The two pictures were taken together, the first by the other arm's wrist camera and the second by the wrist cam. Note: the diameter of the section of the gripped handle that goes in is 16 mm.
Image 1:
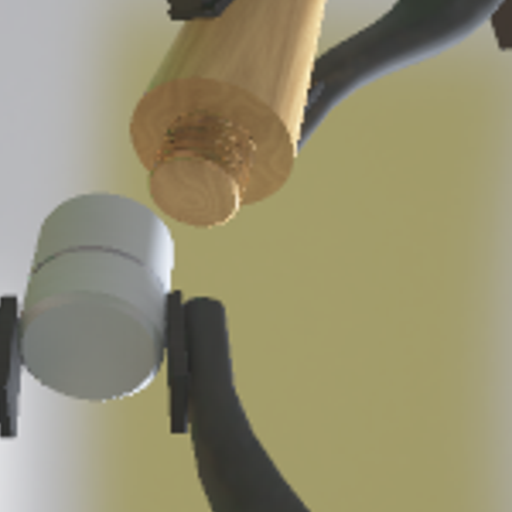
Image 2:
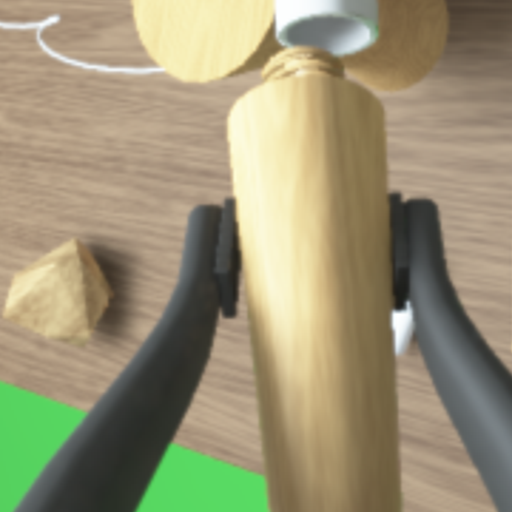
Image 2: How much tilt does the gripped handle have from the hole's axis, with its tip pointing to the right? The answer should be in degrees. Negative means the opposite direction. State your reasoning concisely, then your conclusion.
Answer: Tip at [303, 71]
50 mm back along its center line: [321, 316]
If it were straight, that would be at [308, 339]
The difference has a component of 14.4 px to the right
At about 6.04 px/mm, that's 14.4 / 6.04 = 2.4 mm
Its tail end leans asin(2.4 / 50) = 3° that way, so its tip points to the left
Answer: -3
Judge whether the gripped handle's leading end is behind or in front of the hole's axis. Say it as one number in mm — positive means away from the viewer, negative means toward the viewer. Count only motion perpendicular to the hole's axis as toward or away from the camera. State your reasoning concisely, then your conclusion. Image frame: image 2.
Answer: Image 2: tip at [303, 71], hole at [328, 35]
Image 1: tip at [192, 194], hole at [105, 247]
Let g be the gap along the axis, d the offset away from image 2's camera, and s the offset to the right in image 2
s ≈ -4.9 mm
In image 2 it looks 6.6 mm out along the axis: 0.9 g + 0.43 d + 0.01 s = 6.6
In image 1 it looks 12.5 mm across the axis (right is positive): -0.81 d - 0.59 s = 12.5
Solving: g = 13.1 mm, d = -11.9 mm
Answer: -11.9
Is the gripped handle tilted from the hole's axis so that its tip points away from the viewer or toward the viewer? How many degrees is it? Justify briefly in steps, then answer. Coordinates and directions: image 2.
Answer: If it were straight, the gripped handle would be seen about 66° from end-on
It's seen about 51° from end-on
Its tail end leans 66 - 51 = 15° toward the viewer, so its tip points away from the viewer
Answer: 15° away
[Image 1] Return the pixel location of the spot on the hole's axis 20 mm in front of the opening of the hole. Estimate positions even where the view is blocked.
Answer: [117, 173]
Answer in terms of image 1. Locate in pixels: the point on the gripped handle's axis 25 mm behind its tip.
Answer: [228, 97]
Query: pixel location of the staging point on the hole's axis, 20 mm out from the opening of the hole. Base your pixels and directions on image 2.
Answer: [330, 127]
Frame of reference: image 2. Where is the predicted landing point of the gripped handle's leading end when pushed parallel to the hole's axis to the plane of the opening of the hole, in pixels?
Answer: [302, 8]
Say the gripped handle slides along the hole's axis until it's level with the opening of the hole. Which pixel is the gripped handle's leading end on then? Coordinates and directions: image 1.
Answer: [188, 244]
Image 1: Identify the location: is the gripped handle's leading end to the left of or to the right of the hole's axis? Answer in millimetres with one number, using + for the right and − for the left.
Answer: 12.7
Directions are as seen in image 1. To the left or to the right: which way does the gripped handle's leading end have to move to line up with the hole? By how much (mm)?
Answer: 12.7 mm left
